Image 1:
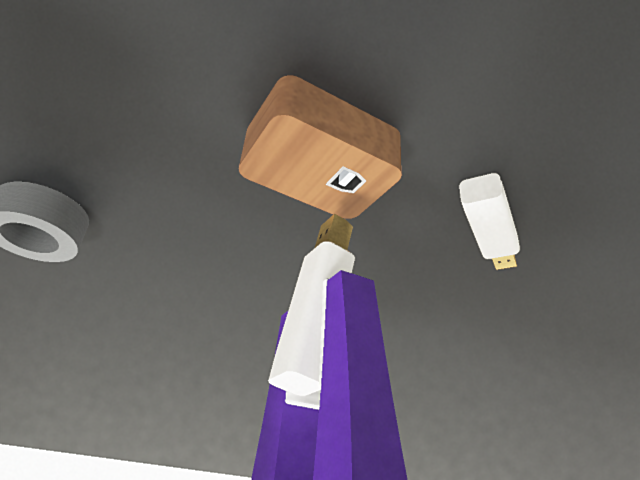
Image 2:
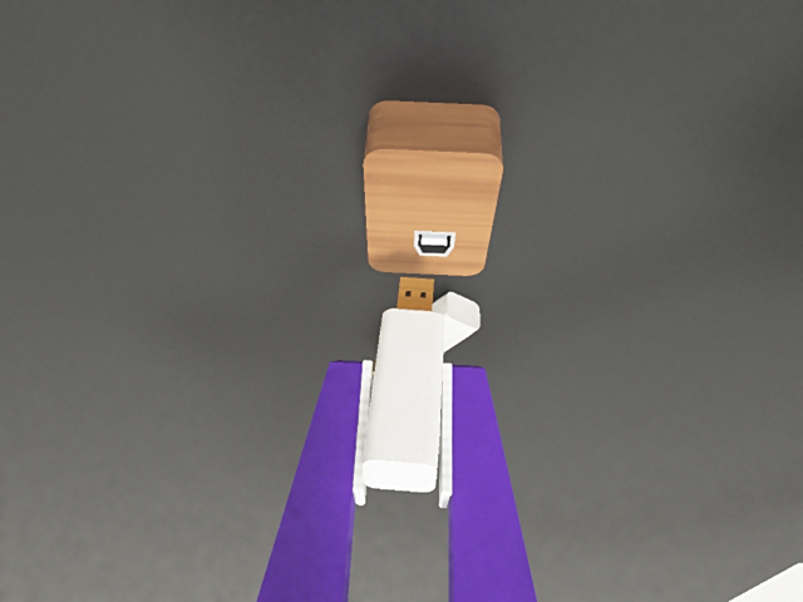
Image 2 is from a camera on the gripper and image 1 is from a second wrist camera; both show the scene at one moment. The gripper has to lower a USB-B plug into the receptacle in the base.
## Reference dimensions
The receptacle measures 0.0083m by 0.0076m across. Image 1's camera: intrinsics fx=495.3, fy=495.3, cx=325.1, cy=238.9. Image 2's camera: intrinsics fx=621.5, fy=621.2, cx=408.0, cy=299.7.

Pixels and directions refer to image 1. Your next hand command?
Tilt the USB-B plug's back end 9 degrees right and 3 degrees away from the camera, pivoting on its tip. Move the USB-B plug 2 mm right and 3 mm toward the camera. Then slide it straight in.
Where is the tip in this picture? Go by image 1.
x=338, y=224
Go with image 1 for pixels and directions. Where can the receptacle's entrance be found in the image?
x=347, y=181
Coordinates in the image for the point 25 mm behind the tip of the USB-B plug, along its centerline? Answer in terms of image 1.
x=319, y=295
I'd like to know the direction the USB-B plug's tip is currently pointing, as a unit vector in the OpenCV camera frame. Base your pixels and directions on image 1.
[0.22, -0.78, 0.58]
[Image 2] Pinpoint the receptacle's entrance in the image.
x=434, y=244
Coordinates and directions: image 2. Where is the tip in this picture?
x=416, y=288
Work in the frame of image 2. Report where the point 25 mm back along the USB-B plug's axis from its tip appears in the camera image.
x=409, y=369
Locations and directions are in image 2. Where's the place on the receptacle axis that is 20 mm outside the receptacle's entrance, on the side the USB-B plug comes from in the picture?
x=432, y=308
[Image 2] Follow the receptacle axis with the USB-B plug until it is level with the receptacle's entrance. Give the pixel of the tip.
x=418, y=243
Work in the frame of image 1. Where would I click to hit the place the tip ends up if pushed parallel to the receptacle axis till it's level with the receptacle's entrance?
x=340, y=188
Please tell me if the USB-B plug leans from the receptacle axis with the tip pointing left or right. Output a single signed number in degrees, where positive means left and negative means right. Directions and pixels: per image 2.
-2
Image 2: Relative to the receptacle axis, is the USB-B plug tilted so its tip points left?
no
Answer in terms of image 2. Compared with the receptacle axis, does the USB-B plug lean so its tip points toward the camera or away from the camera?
away
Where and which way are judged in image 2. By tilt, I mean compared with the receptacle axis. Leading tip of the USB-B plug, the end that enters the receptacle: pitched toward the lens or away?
Away
